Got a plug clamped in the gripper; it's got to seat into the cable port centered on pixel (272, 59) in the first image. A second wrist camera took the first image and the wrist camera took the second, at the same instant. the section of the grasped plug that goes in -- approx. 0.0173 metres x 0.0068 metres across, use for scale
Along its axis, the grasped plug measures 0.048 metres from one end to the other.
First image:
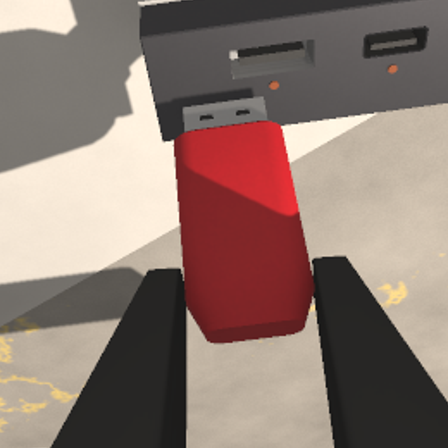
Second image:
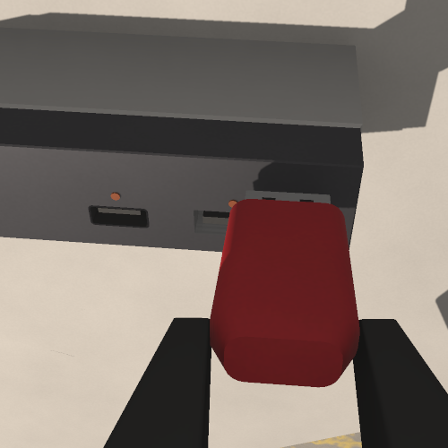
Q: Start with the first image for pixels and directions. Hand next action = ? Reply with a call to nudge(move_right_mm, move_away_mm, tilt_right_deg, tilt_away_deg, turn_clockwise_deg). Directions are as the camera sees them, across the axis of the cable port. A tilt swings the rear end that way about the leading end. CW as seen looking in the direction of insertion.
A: nudge(12.4, -8.0, 2, -14, 0)
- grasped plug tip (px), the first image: [223, 111]
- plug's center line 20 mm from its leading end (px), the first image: [235, 190]
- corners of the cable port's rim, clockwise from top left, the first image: [229, 50], [314, 39], [314, 68], [232, 79]
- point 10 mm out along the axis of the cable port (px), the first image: [280, 87]
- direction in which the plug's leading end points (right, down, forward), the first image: [-0.10, -0.83, 0.55]
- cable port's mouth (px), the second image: [233, 224]
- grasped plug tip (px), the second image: [286, 206]
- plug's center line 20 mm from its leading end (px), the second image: [285, 257]
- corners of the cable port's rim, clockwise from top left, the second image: [193, 210], [273, 215], [271, 238], [194, 233]
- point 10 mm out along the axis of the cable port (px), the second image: [228, 256]
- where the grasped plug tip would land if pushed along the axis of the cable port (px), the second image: [287, 196]
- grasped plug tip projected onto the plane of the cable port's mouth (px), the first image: [222, 102]
